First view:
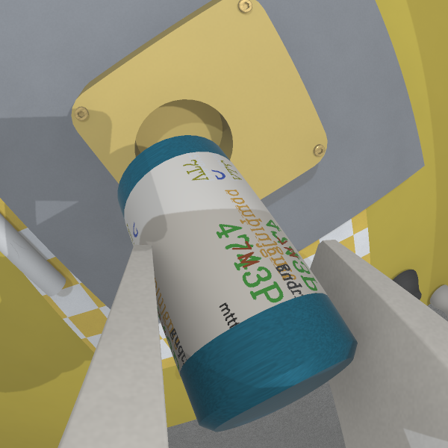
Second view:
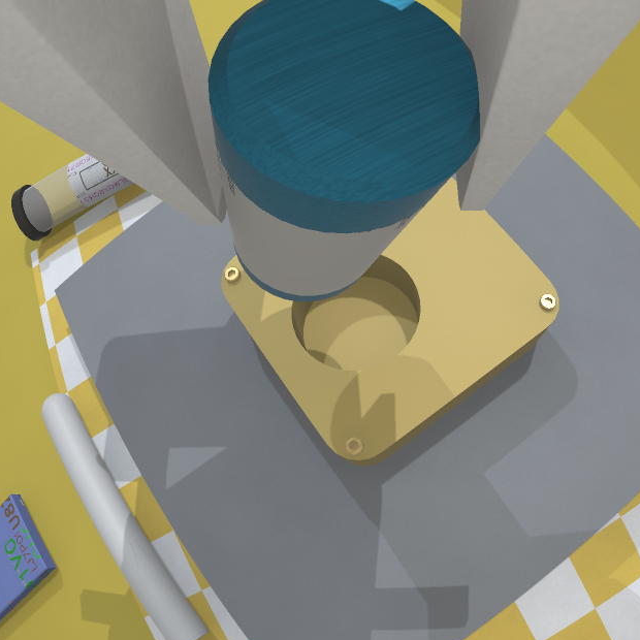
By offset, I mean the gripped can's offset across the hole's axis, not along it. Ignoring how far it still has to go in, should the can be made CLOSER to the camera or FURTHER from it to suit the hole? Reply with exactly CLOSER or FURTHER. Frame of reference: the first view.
FURTHER
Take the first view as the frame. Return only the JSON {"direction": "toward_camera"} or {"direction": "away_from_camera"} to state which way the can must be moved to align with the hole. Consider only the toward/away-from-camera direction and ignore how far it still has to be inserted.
{"direction": "away_from_camera"}
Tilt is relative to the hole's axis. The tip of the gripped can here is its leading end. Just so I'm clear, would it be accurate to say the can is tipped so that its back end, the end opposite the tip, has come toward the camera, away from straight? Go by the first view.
No
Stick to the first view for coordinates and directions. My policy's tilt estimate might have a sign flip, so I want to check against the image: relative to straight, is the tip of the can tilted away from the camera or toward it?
The tip is tilted toward the camera.
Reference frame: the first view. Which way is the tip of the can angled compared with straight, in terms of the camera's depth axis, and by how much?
Toward the camera, 17°
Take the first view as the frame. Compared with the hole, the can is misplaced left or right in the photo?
Left
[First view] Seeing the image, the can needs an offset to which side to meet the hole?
The right
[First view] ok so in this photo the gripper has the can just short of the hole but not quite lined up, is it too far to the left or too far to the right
too far to the left
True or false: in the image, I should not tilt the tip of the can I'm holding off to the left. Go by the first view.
True
